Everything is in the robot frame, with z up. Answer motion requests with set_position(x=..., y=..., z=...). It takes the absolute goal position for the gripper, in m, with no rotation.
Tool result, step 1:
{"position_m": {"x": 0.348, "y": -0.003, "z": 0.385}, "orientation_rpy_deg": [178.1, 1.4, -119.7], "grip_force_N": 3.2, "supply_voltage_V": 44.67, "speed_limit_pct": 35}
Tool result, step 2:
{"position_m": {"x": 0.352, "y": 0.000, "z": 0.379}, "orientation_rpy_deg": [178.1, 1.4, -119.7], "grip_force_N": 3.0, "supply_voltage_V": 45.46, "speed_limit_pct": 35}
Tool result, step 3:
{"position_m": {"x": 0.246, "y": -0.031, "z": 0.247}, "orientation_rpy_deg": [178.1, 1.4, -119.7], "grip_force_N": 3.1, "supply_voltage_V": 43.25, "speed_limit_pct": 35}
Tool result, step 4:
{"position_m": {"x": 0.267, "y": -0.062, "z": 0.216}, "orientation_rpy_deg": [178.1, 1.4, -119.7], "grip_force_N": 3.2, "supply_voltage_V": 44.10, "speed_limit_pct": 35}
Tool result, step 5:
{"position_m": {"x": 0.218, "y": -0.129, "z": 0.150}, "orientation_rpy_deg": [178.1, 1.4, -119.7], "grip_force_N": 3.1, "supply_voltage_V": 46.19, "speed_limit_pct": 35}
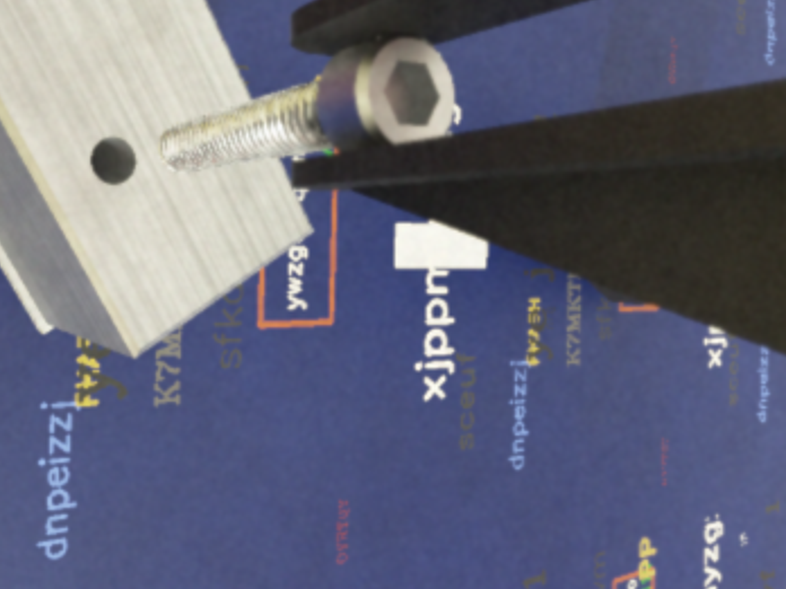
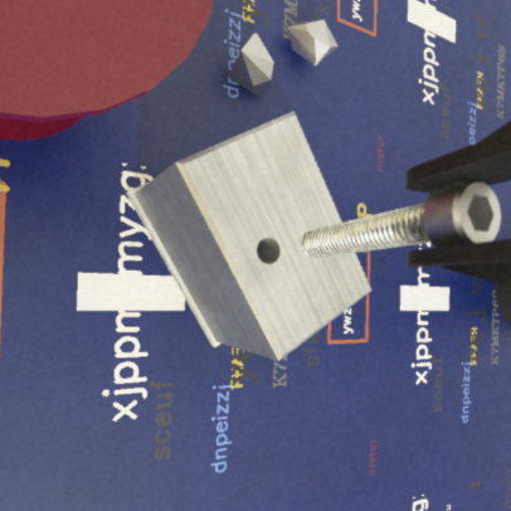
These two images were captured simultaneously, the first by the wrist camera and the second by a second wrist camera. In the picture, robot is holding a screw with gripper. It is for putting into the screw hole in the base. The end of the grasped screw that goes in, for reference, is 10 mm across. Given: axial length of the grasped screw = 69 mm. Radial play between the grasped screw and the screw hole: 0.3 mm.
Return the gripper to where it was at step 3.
set_position(x=0.246, y=-0.031, z=0.247)
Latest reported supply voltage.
46.19 V
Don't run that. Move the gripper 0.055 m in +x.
set_position(x=0.273, y=-0.129, z=0.150)
